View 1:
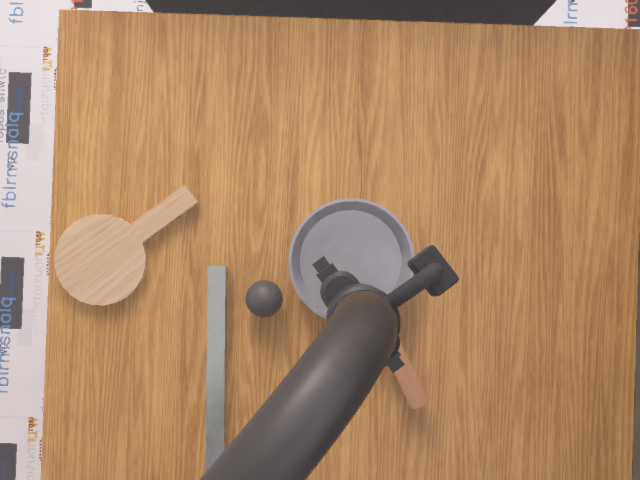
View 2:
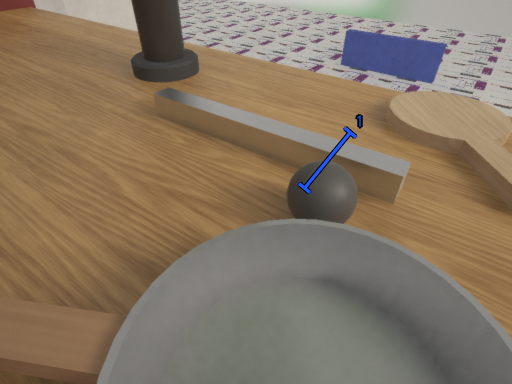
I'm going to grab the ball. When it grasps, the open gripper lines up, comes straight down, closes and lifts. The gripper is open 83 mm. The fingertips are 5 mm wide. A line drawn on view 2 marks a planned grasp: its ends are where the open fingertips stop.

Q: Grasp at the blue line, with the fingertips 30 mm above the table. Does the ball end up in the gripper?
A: No
